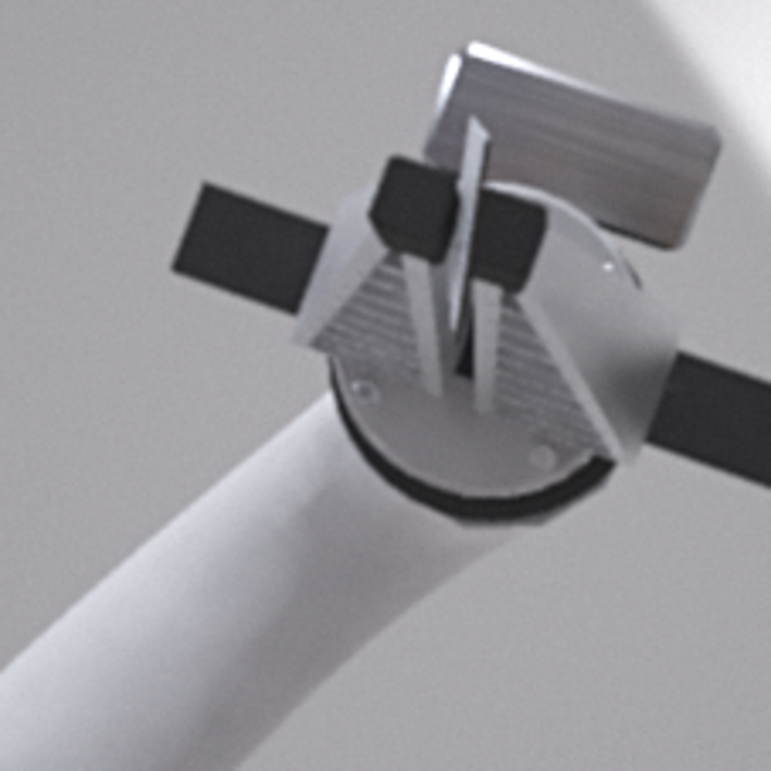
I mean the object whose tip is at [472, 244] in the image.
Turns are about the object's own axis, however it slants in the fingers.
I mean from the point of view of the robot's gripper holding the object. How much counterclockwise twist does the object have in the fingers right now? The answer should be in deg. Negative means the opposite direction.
-10

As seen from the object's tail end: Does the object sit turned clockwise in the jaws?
yes

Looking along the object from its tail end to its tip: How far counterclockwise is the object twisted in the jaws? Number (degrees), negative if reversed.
-10
